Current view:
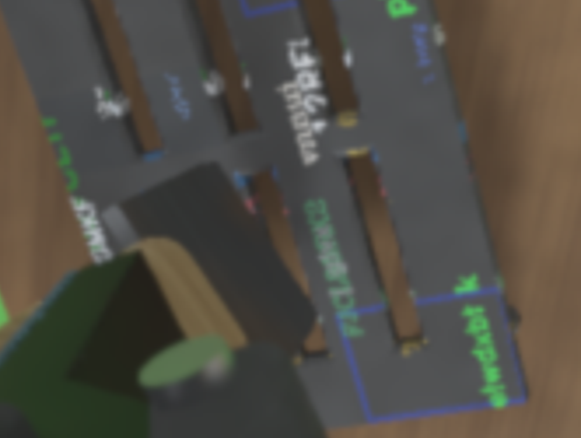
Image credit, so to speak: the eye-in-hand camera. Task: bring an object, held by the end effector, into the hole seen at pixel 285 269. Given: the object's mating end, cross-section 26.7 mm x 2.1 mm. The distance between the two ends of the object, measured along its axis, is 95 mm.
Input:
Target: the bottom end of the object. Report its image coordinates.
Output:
x=266, y=240
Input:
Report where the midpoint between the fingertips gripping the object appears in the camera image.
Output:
x=61, y=408
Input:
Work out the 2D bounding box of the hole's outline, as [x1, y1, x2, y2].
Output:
[240, 171, 327, 361]
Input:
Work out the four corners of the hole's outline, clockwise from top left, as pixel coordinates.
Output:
x=240, y=177, x=270, y=171, x=327, y=357, x=299, y=361
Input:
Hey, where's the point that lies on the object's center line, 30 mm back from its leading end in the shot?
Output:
x=197, y=298
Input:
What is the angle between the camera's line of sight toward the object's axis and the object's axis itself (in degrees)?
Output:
20°
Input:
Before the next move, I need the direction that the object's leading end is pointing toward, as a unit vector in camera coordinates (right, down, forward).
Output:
[0.06, -0.28, 0.96]
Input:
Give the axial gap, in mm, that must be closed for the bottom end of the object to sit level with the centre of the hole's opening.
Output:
4.4 mm
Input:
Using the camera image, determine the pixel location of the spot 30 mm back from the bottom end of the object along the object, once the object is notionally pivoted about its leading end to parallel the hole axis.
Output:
x=173, y=324
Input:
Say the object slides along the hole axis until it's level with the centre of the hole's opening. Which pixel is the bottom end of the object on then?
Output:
x=277, y=230
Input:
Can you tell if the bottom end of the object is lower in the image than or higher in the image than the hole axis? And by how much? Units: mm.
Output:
higher, 6.0 mm
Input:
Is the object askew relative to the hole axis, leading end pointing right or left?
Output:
left
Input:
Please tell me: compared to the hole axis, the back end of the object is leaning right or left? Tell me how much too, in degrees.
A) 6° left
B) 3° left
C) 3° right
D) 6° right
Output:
D
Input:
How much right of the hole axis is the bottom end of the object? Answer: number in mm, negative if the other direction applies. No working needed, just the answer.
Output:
-0.8
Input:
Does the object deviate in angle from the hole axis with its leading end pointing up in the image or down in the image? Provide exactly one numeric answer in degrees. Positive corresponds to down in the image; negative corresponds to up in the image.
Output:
+6
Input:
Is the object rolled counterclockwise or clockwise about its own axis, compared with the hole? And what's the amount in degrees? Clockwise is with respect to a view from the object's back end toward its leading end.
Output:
counterclockwise, 19°
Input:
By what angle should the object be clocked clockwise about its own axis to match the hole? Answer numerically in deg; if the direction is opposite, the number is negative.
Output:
+19
